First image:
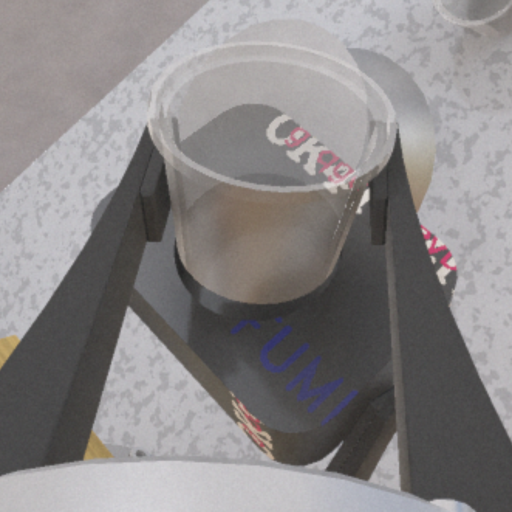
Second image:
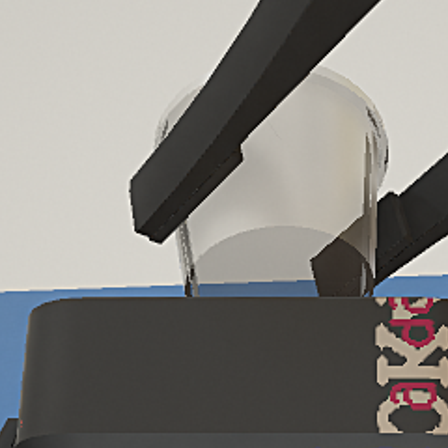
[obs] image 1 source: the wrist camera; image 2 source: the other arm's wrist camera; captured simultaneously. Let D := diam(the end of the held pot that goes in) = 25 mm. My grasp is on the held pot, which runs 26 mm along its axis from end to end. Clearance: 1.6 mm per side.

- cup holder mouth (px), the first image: (259, 242)
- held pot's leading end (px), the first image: (259, 240)
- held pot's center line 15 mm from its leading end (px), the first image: (268, 167)
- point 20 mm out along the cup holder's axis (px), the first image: (250, 173)
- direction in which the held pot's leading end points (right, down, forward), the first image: [-0.15, 0.79, 0.59]
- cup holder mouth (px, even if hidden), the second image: (251, 357)
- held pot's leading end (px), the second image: (280, 292)
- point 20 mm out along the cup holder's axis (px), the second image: (255, 221)
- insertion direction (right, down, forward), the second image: [0.00, 0.96, -0.29]
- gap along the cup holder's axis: 8 mm
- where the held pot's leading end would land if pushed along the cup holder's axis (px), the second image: (279, 350)
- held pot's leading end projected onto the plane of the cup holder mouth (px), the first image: (262, 266)
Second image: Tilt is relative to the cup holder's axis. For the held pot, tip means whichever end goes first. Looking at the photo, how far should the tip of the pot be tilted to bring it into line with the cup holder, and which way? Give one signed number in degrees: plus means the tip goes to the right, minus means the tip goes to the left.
-3.4°
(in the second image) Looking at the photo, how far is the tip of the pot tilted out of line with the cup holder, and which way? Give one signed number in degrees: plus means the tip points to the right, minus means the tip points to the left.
3.4°
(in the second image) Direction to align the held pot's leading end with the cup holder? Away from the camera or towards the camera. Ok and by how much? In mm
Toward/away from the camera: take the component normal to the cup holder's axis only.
3 mm away
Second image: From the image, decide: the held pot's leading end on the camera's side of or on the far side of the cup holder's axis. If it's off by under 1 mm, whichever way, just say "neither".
camera's side
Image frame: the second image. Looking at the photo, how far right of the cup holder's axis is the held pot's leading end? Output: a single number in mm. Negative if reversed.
4
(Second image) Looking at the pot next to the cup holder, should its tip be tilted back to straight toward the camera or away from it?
Its tip should be tilted back away from the camera.
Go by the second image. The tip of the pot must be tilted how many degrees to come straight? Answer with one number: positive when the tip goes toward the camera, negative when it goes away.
-15.8°
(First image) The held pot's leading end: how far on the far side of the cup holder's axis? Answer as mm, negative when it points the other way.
-5
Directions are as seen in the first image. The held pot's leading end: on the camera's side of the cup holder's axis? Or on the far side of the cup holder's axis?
camera's side
